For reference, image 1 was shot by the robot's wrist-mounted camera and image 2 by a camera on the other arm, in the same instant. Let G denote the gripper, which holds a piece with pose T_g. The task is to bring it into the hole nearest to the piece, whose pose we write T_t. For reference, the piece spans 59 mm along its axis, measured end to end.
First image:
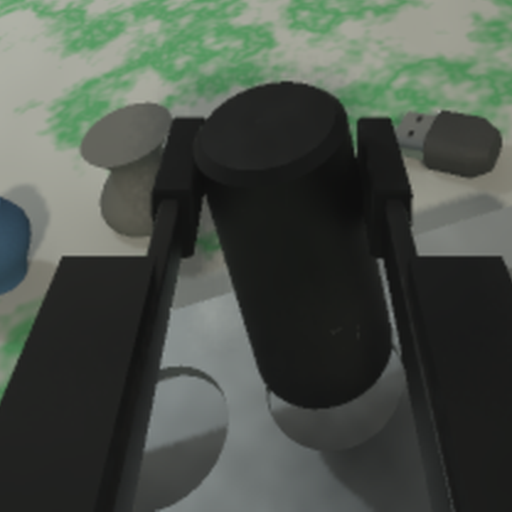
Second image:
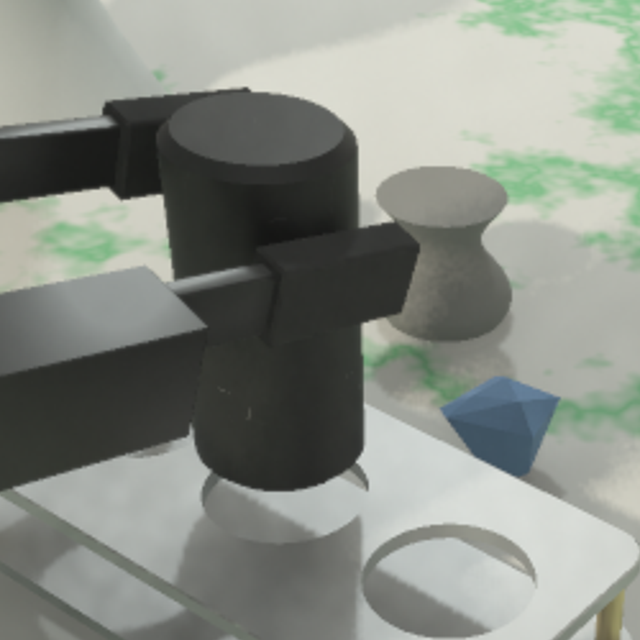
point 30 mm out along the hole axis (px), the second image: (268, 349)
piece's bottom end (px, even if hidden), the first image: (325, 347)
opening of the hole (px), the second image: (285, 490)

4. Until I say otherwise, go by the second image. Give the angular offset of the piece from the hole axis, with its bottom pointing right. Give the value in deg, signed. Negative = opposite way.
-2

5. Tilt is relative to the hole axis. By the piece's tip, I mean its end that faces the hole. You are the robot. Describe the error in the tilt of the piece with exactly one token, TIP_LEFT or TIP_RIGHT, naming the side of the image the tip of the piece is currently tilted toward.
TIP_LEFT
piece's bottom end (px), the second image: (281, 448)

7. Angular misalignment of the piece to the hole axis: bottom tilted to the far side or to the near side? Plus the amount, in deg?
0°
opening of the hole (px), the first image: (333, 377)
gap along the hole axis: 9.5 mm

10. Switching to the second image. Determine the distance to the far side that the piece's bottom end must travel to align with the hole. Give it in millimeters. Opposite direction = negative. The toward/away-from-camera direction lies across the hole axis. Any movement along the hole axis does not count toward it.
0.0
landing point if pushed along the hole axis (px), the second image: (286, 490)
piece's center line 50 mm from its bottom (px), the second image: (261, 183)
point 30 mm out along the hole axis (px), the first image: (304, 279)
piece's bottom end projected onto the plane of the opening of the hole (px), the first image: (334, 377)
